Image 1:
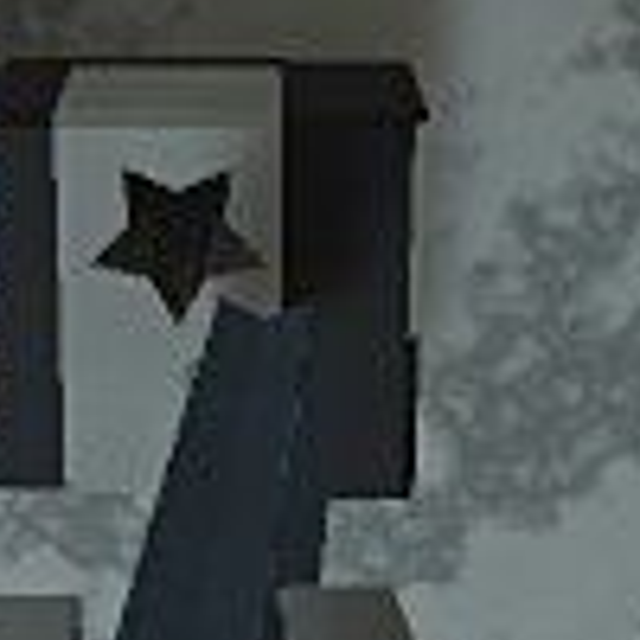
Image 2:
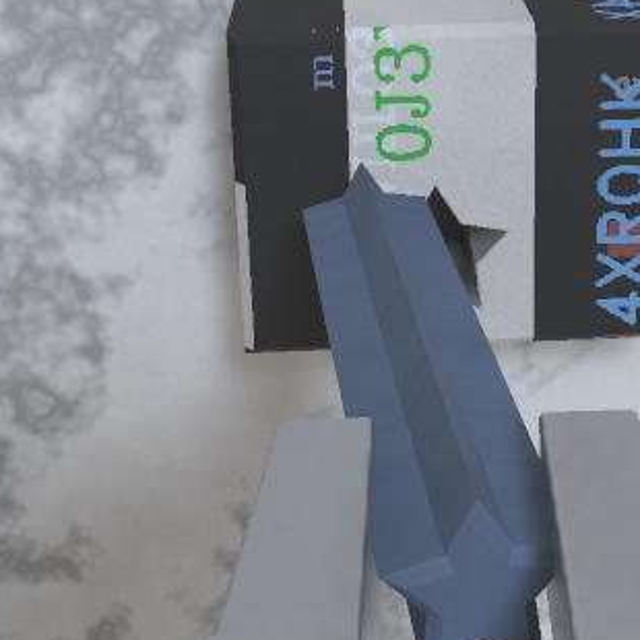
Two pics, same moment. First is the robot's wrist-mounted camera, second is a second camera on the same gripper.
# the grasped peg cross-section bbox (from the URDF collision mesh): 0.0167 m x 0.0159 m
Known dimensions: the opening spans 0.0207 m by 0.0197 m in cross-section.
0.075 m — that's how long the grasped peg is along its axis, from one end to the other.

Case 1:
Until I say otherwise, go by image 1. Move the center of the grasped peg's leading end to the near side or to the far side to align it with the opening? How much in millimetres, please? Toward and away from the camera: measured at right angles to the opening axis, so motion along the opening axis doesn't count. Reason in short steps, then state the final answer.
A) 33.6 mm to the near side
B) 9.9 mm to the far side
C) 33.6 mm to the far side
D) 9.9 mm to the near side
Image 1: leading end at (267, 352), opening at (177, 239)
Image 2: leading end at (363, 218), opening at (436, 256)
Let g be the gap along the axis, d the offset away from image 1's camera, and s the offset to the right in image 1
s ≈ 10.8 mm
In image 1 it looks 11.5 mm out along the axis: 0.36 g + 0.93 d - 0.07 s = 11.5
In image 2 it looks -6.7 mm out along the axis: 0.45 g - 0.88 d - 0.16 s = -6.7
Solving: g = 8.4 mm, d = 9.9 mm
So: D

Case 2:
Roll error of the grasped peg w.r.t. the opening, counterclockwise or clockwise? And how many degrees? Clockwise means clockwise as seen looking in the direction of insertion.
counterclockwise, 2°
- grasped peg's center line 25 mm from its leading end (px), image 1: (244, 463)
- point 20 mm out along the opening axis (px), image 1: (169, 308)
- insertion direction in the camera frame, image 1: [0.10, -0.28, 0.95]
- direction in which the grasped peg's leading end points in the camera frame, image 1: [0.20, -0.29, 0.94]
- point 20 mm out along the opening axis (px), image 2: (448, 325)
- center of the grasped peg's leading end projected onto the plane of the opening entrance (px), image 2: (362, 193)
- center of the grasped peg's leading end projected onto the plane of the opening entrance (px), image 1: (266, 322)
